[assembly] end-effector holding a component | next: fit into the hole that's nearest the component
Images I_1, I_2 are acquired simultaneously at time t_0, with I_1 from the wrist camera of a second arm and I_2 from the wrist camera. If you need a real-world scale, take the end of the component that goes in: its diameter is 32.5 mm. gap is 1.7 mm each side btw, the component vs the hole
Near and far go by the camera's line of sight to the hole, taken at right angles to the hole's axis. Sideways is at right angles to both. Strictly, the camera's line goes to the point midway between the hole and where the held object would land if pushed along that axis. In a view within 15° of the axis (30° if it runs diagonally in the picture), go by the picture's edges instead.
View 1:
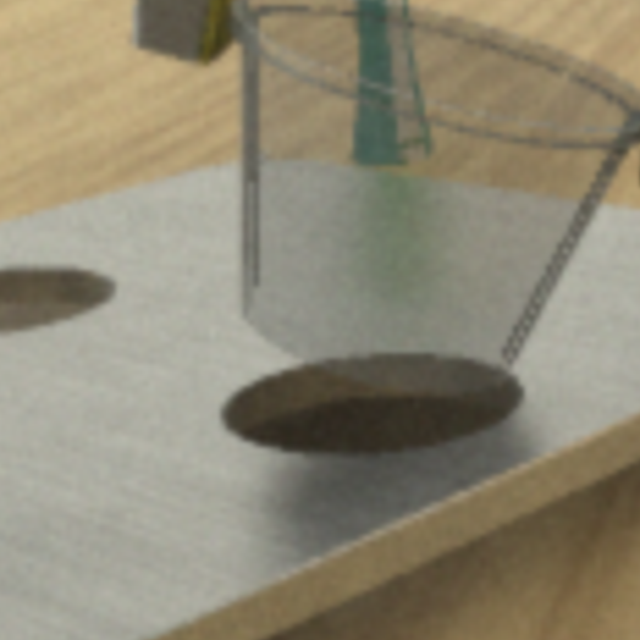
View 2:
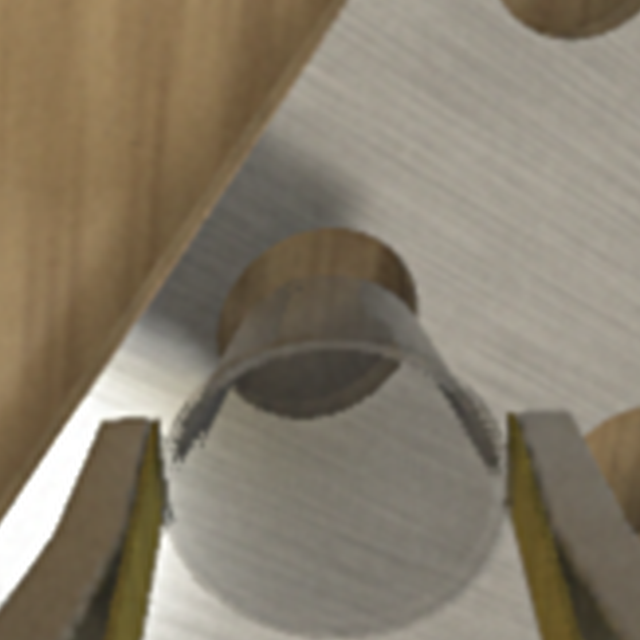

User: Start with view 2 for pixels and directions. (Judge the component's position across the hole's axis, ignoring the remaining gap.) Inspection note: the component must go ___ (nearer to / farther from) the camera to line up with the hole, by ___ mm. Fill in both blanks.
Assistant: Nearer to, 2.4 mm
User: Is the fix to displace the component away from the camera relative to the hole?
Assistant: No
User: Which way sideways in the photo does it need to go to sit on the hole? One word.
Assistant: right
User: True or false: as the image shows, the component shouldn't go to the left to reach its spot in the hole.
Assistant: True
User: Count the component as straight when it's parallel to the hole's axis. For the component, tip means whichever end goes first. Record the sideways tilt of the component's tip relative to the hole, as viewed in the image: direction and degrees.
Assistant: Right, 16°
